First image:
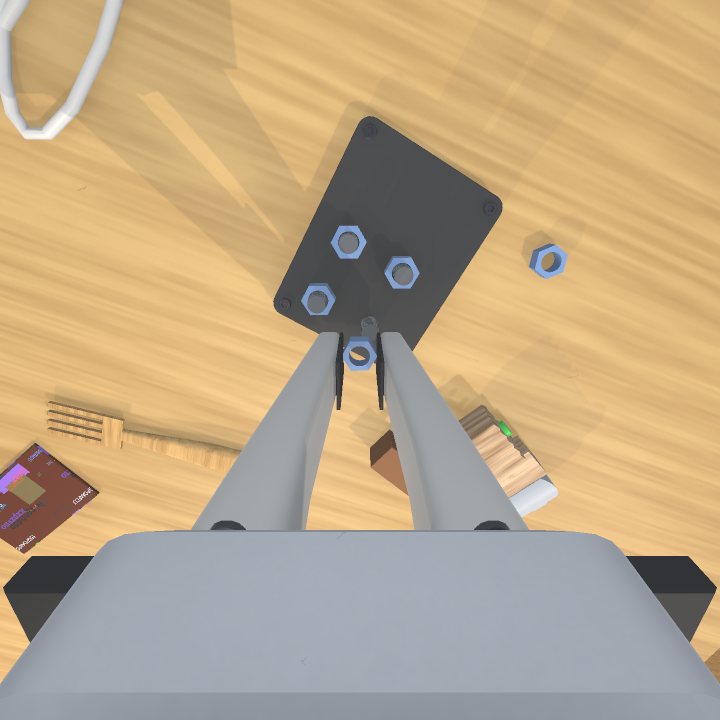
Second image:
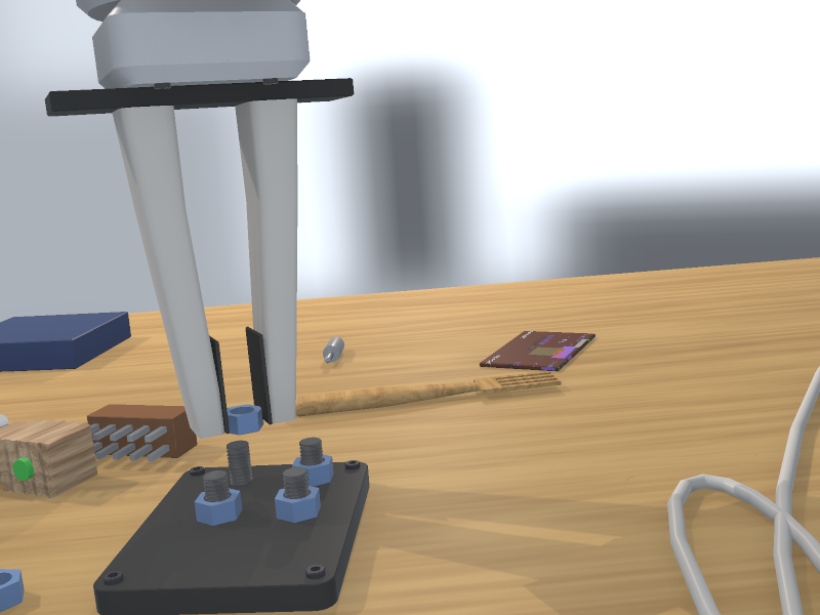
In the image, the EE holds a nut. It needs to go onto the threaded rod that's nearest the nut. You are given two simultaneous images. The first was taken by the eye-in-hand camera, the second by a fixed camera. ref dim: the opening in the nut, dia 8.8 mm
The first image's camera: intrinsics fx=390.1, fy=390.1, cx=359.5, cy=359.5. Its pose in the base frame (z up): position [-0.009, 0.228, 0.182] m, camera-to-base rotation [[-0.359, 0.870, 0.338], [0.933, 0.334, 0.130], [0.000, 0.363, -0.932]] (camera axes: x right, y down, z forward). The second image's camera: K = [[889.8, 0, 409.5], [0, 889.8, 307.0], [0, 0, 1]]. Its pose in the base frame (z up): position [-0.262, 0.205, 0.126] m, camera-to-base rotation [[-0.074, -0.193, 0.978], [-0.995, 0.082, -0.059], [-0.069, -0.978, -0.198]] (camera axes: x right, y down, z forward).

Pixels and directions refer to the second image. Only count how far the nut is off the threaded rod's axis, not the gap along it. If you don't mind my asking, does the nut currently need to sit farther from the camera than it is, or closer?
closer

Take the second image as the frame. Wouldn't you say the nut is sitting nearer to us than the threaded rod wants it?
No

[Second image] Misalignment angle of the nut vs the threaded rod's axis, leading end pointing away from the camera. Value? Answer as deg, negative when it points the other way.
0

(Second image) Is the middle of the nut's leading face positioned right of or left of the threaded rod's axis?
right
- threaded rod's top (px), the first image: (370, 333)
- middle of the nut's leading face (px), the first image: (359, 350)
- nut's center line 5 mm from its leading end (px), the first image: (359, 354)
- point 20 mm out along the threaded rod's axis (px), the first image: (371, 349)
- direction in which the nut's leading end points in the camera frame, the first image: [0.02, -0.36, 0.93]
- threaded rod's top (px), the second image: (237, 444)
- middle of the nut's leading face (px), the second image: (243, 428)
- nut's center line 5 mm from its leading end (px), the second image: (242, 415)
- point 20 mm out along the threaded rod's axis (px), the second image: (231, 388)
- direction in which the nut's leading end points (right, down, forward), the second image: [0.05, 0.98, 0.19]
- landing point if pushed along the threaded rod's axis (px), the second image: (244, 435)
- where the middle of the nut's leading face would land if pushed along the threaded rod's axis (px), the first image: (359, 348)

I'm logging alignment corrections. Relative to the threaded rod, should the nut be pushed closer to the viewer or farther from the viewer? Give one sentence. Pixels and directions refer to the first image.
It should be pushed closer to the viewer.

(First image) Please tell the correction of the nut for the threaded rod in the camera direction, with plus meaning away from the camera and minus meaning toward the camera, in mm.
-7 mm

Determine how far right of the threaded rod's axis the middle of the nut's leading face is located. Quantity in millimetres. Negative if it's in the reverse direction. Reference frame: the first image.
-5
